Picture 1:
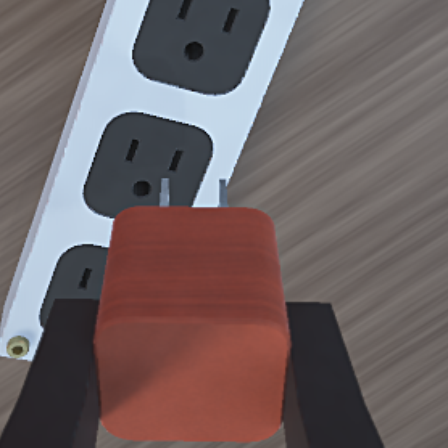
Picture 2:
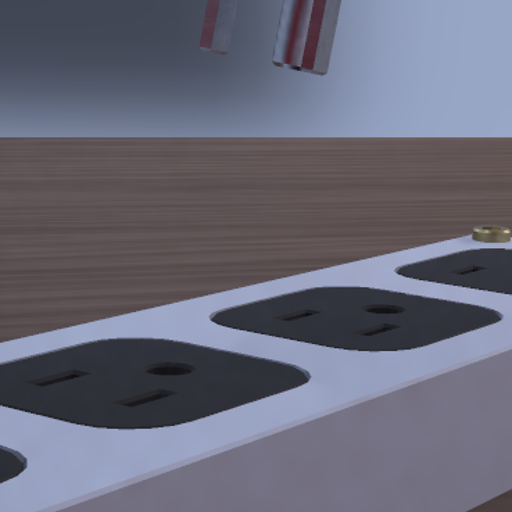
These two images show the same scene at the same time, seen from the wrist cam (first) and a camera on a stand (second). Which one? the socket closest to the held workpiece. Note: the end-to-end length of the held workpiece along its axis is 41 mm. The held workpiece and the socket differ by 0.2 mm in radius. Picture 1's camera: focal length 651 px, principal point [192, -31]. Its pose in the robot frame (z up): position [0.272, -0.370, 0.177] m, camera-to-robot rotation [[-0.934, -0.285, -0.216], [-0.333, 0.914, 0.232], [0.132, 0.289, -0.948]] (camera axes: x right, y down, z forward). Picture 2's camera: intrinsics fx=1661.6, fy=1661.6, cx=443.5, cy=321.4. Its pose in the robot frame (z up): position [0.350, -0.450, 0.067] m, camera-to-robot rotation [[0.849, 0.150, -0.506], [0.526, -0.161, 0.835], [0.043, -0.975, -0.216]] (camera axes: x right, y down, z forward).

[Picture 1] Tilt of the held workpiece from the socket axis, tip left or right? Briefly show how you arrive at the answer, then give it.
Tip at [193, 206]
30 mm back along its center line: [192, 325]
If it were straight, that would be at [215, 310]
The difference has a component of 25.2 px left
At about 5.48 px/mm, that's 25.2 / 5.48 = 4.6 mm
Its tail end leans asin(4.6 / 30) = 9° that way, so its tip points right
=> Right
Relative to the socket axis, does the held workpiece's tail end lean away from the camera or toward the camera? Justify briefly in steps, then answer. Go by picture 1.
Tip at [193, 206]
30 mm back along its center line: [192, 325]
If it were straight, that would be at [215, 310]
The difference has a component of 12.7 px away from the camera
At about 4.3 px/mm, that's 12.7 / 4.3 = 3.0 mm
Its tail end leans asin(3.0 / 30) = 6° that way, so its tip points toward the camera
=> Away
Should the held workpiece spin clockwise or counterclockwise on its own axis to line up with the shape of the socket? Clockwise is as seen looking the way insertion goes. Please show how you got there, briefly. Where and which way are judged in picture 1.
Across its tip, its midline runs from [162, 205] to [225, 206]
Matched to the socket, that would run from [164, 197] to [223, 214]
So it's rolled about 20° counterclockwise
=> Clockwise
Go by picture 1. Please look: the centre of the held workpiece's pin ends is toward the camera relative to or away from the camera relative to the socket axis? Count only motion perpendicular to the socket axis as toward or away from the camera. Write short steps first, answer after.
Picture 1: tip at [193, 206], socket at [148, 171]
Picture 2: tip at [275, 65], socket at [358, 315]
Let g be the gap along the axis, d the offset away from picture 1's camera, and s the offset to the right in picture 1
s ≈ 9.7 mm
In picture 1 it looks 8.9 mm out along the axis: 0.56 g + 0.83 d - 0.04 s = 8.9
In picture 2 it looks 30.2 mm out along the axis: 0.98 g + 0.21 d + 0.03 s = 30.2
Solving: g = 32.9 mm, d = -11.0 mm
=> Toward
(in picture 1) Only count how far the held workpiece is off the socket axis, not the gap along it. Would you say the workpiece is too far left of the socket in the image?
No
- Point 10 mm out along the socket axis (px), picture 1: [151, 193]
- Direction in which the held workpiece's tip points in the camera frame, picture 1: [0.01, -0.40, 0.92]
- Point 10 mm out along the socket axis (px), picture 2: [361, 241]
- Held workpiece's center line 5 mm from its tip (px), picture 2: [283, 25]
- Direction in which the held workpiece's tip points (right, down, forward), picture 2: [-0.20, 0.97, 0.13]
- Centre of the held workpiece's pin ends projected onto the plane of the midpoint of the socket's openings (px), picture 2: [270, 330]
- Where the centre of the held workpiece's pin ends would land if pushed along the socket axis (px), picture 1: [177, 129]
